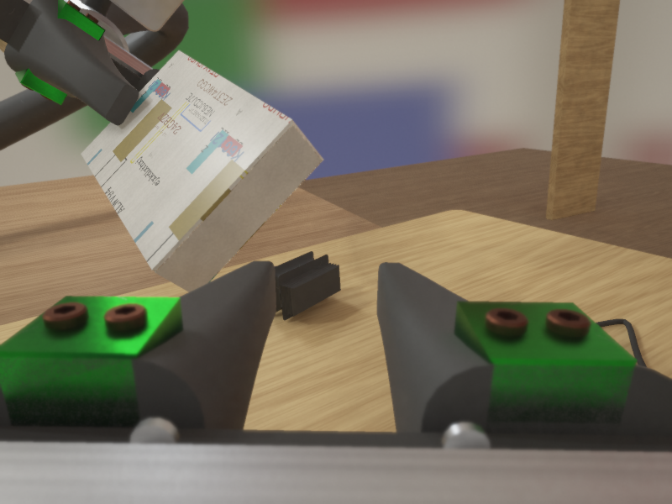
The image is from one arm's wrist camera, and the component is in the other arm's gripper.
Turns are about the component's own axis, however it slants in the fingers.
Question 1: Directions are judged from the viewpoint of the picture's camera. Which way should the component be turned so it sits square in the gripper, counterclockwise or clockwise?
counterclockwise
